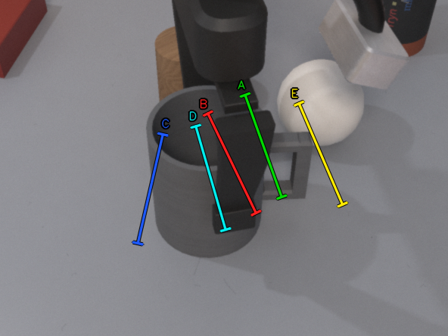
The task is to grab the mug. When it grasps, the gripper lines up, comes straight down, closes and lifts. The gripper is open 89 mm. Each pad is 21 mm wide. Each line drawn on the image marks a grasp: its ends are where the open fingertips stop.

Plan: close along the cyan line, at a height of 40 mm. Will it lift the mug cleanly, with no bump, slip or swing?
Yes
